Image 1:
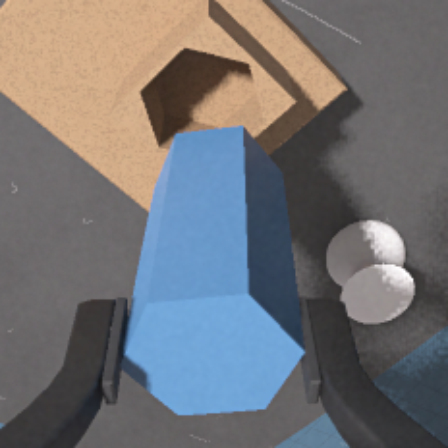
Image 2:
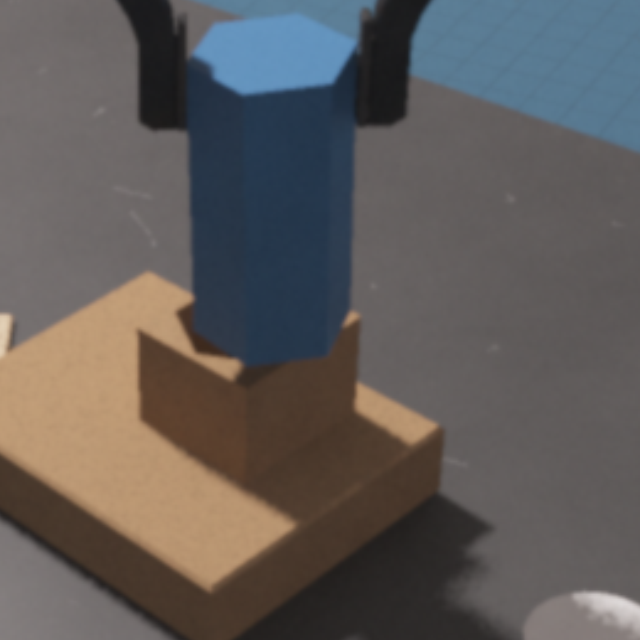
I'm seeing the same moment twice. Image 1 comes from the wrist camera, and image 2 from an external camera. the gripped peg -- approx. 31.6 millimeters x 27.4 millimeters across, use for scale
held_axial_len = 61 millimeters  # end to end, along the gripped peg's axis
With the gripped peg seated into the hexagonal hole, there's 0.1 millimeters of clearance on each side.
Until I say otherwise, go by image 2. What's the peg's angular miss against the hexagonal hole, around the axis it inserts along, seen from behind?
23 degrees counterclockwise
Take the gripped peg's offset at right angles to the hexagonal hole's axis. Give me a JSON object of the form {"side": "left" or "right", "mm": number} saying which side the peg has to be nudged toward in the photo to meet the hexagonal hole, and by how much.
{"side": "left", "mm": 5}
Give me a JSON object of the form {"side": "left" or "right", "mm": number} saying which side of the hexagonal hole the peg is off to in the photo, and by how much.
{"side": "right", "mm": 5}
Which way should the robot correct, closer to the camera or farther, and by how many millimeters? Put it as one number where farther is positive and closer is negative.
+15 mm
